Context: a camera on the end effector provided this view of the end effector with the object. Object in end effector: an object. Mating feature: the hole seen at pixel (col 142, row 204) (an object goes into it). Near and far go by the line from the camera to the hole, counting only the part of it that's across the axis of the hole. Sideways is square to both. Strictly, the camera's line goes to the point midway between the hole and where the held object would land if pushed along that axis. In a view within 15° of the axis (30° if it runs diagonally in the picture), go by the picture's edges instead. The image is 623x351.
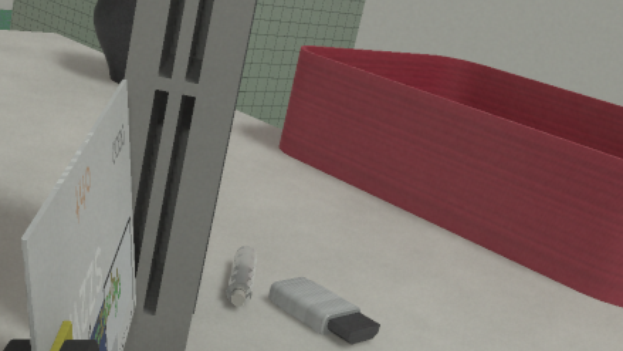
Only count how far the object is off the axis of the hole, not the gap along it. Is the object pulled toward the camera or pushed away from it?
pulled

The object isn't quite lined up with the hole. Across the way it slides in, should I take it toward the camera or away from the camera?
away

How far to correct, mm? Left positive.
-3.3 mm

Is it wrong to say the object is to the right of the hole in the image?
Yes

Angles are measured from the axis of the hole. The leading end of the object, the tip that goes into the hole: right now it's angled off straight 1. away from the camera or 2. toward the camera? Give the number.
2

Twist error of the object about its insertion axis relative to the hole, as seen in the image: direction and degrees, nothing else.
counterclockwise 11°

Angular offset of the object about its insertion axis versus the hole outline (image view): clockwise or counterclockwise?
counterclockwise
